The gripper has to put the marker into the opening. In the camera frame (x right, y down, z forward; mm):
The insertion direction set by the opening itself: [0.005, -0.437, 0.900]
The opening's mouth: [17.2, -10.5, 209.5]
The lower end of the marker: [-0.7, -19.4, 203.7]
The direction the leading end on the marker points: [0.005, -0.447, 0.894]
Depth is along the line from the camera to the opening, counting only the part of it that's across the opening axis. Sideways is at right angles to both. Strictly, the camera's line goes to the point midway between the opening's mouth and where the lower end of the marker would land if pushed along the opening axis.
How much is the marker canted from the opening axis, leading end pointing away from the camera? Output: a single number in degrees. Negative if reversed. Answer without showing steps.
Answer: -0.7
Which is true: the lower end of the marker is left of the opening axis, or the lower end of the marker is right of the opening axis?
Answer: left
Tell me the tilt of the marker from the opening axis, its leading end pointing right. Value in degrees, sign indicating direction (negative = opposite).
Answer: 0.1
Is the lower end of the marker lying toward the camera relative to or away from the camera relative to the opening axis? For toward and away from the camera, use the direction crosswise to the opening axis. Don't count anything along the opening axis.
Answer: toward
